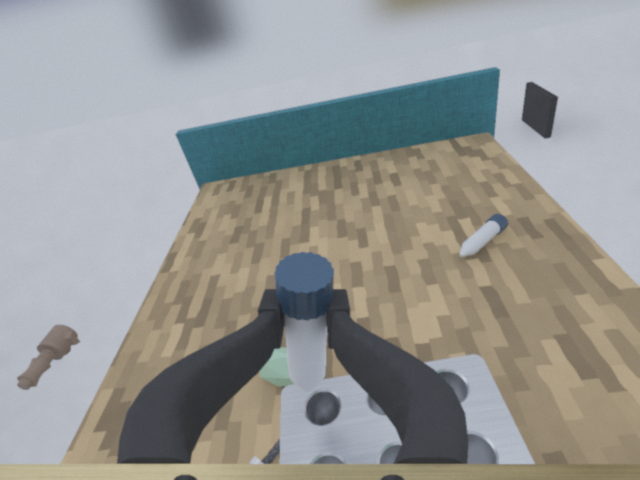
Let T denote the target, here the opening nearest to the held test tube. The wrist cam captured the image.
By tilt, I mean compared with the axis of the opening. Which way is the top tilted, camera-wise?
Toward the camera.

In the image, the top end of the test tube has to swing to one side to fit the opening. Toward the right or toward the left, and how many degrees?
Toward the left, 10°

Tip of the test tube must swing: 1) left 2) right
2

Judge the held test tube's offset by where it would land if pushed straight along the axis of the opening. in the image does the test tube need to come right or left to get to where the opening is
right

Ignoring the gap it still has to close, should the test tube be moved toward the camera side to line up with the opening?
No

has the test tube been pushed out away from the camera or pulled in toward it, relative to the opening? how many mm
pulled in toward the camera, 1.3 mm

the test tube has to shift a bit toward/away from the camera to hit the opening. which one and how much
away, 1.3 mm
